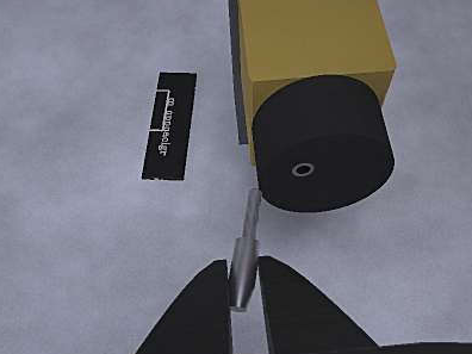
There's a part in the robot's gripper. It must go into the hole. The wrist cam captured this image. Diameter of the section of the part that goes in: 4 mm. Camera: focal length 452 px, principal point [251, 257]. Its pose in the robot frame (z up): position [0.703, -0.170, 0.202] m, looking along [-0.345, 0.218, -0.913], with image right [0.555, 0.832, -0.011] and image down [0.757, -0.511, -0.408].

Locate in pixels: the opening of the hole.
[303, 169]
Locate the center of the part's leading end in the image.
[255, 190]
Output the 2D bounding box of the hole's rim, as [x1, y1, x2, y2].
[296, 165, 310, 173]
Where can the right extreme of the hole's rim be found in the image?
[310, 168]
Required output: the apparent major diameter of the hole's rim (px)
15 px
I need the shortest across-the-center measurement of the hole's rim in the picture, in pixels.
8 px
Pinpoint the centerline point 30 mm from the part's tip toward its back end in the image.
[241, 281]
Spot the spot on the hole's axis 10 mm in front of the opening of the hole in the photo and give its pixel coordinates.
[307, 195]
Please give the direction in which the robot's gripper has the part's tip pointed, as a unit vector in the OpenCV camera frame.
[0.13, -0.90, 0.41]
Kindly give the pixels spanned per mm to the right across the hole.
3.1
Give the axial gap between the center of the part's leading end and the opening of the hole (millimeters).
10.1 mm
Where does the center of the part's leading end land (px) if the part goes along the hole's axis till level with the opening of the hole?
[252, 163]
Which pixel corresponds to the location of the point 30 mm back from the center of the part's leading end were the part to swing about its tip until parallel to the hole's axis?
[266, 282]
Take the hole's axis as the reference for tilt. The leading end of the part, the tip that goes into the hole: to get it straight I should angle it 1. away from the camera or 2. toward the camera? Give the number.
2
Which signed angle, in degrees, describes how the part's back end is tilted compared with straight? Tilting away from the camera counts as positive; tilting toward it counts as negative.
-2°
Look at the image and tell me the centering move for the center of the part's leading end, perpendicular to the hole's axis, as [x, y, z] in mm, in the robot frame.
[7.9, 14.6, -5.7]
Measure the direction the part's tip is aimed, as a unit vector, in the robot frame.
[-0.75, 0.66, -0.01]
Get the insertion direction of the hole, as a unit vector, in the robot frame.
[-0.88, 0.48, 0.00]
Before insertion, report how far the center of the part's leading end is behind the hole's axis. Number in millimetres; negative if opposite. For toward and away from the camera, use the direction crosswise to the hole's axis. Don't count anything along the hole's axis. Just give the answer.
-7.7
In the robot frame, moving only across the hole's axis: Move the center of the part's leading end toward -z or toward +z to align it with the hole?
-z
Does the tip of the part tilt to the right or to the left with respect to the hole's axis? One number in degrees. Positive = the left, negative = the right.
-13
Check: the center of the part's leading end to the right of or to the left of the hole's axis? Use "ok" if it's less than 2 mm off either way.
Left
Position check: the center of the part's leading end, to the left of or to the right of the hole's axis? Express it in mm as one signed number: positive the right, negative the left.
-15.8
